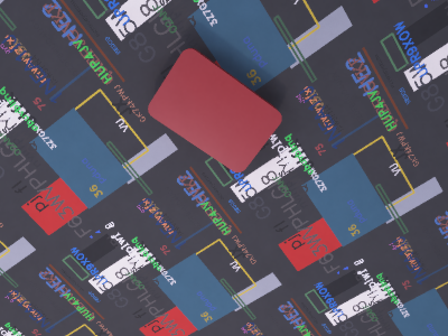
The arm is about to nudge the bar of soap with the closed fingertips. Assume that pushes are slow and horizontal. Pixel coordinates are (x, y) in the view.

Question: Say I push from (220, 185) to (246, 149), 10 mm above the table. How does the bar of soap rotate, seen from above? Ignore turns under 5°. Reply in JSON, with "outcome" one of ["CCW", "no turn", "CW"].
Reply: {"outcome": "CCW"}
